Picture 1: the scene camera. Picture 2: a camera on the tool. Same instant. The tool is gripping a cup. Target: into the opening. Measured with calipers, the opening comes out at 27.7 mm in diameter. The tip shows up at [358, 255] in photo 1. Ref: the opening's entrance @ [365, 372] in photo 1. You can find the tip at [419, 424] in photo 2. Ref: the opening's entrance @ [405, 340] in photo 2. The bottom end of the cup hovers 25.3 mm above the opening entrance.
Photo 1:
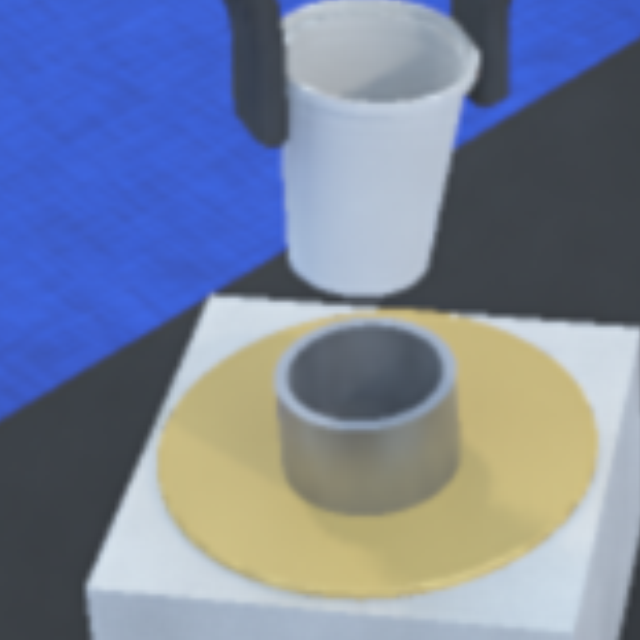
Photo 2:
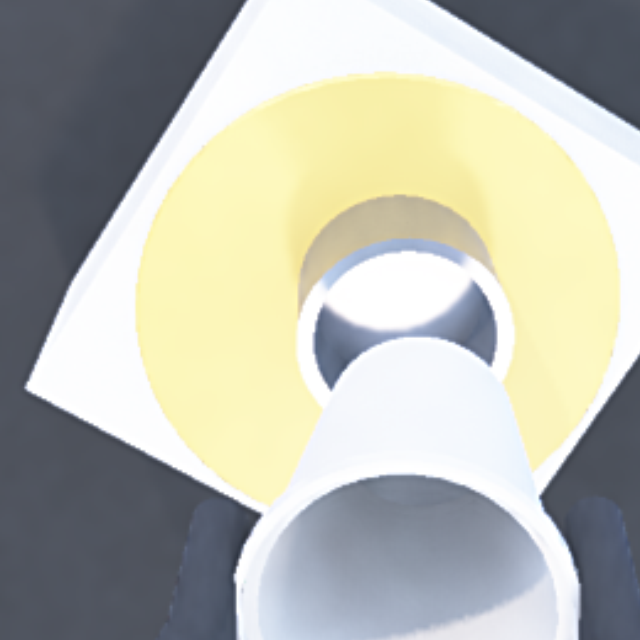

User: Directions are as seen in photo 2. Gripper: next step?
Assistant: Tilt the cup's back end 6 degrees to the right and 2 degrees further from the camera, pivoting on its tip. Then push it straight in.
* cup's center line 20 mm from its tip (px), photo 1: [365, 157]
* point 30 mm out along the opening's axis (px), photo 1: [355, 231]
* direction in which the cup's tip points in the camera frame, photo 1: [-0.08, 0.89, 0.45]
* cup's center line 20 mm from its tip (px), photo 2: [413, 508]
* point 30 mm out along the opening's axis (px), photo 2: [423, 445]
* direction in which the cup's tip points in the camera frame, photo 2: [0.05, -0.18, 0.98]
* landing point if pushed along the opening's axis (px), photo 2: [405, 337]
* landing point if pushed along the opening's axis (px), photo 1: [366, 373]
